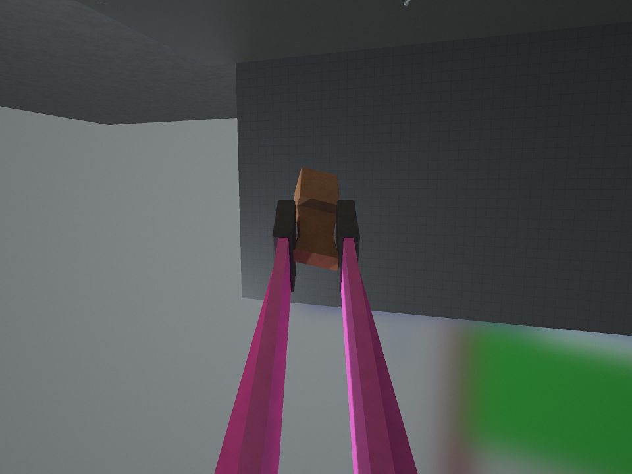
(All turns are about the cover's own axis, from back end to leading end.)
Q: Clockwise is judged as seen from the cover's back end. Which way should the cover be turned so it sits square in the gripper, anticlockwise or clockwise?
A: anticlockwise
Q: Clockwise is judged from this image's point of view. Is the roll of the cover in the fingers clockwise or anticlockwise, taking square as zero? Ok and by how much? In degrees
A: 15.6° clockwise
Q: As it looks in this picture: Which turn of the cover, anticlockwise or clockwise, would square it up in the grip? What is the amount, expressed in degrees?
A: 15.6° anticlockwise
